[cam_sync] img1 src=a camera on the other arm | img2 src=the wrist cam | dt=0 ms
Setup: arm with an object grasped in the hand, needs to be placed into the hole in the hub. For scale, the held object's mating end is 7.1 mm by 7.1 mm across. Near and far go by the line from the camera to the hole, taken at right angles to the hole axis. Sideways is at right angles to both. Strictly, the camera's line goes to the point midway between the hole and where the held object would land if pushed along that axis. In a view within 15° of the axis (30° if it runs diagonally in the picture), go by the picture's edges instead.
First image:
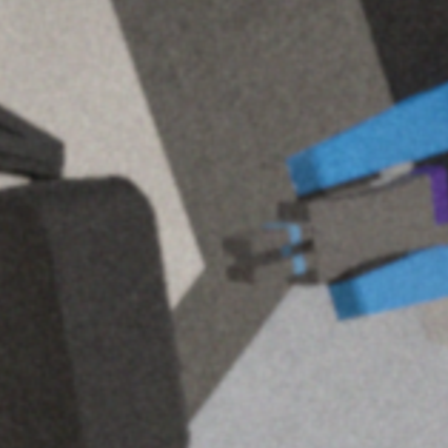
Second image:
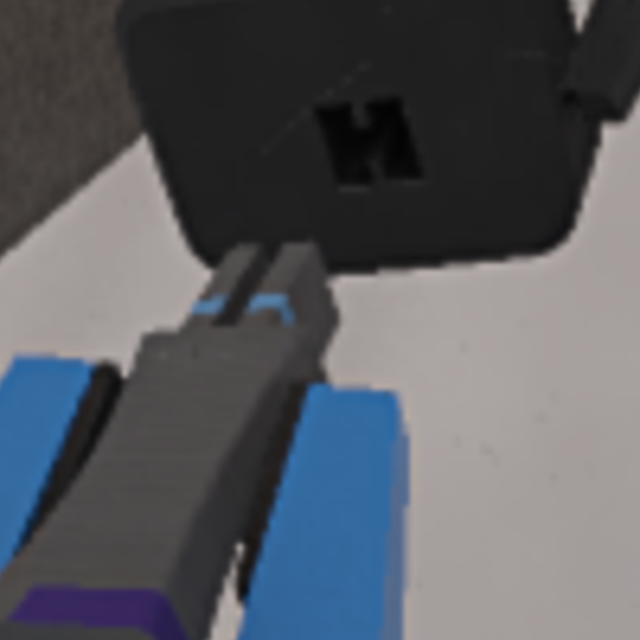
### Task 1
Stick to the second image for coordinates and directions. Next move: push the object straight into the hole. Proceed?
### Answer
Yes. It's lined up and straight, so slide it straight in.
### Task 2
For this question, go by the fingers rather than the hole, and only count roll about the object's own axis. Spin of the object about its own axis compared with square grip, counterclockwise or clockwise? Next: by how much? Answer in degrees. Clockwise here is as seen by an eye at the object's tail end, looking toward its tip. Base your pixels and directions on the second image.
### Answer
Counterclockwise, 12 deg
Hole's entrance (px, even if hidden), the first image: [107, 295]
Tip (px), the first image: [237, 260]
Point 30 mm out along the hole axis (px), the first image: [273, 251]
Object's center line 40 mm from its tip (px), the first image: [424, 209]
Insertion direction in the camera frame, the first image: [-0.85, 0.21, -0.48]
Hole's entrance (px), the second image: [368, 144]
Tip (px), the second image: [287, 282]
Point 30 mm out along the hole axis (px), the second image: [257, 332]
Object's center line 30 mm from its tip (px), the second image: [143, 537]
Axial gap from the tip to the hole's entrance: 23.0 mm
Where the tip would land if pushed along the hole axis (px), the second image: [368, 144]
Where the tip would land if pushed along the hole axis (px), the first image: [107, 295]
